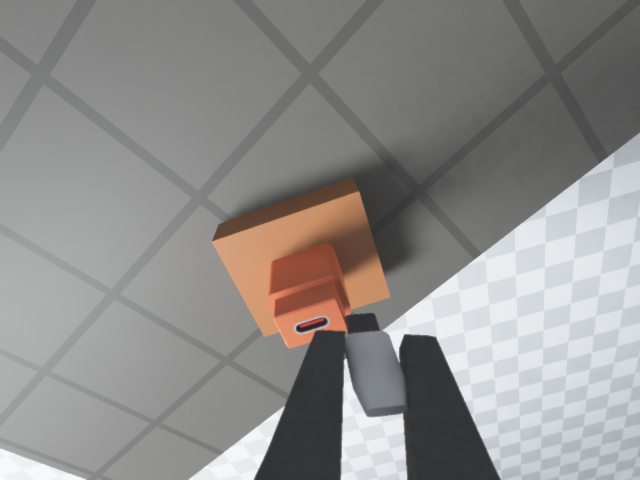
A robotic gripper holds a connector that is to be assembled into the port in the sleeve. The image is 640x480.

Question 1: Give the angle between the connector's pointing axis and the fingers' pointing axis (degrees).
18.5 degrees
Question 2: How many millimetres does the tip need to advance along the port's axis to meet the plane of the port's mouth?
1 mm
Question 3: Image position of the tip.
(359, 316)
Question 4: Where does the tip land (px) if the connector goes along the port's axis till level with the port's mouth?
(358, 312)
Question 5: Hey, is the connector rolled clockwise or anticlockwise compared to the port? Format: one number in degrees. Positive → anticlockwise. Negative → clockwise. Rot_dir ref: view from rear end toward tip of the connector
-19.1
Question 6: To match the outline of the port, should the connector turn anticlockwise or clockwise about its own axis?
anticlockwise
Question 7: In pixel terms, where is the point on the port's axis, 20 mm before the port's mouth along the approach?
(317, 387)
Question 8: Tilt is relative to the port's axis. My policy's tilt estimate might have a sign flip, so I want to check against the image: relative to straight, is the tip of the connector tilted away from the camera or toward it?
The tip is tilted toward the camera.
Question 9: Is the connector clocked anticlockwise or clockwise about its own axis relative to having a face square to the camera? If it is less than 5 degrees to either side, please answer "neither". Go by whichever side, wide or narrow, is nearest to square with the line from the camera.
clockwise
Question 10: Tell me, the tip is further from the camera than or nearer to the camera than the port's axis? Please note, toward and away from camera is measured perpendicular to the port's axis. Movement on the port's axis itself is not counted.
nearer
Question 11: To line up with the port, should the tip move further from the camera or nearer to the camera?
further
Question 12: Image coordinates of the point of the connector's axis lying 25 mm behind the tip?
(386, 409)
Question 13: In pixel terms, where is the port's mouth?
(311, 324)
